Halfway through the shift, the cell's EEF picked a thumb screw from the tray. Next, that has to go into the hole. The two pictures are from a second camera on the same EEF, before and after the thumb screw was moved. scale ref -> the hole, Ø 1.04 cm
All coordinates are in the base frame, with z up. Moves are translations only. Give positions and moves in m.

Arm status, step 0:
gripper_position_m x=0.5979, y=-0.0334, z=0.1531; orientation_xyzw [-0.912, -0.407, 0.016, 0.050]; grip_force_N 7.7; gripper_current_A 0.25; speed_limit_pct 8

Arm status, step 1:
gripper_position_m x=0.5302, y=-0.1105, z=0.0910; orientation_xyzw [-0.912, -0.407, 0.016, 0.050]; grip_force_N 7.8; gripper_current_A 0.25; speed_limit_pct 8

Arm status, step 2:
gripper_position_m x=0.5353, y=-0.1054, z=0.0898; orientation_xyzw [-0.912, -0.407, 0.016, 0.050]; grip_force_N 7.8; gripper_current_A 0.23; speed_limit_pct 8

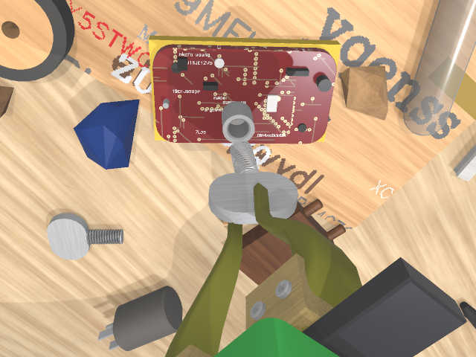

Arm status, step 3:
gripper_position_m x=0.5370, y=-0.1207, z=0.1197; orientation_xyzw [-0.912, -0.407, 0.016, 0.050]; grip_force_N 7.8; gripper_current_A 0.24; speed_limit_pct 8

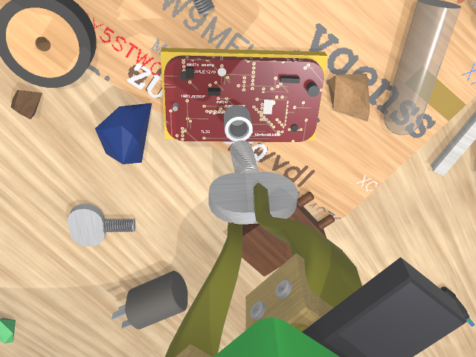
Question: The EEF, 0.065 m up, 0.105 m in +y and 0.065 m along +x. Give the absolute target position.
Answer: x=0.6020, y=-0.0157, z=0.1847
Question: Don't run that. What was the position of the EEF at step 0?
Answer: x=0.5979, y=-0.0334, z=0.1531
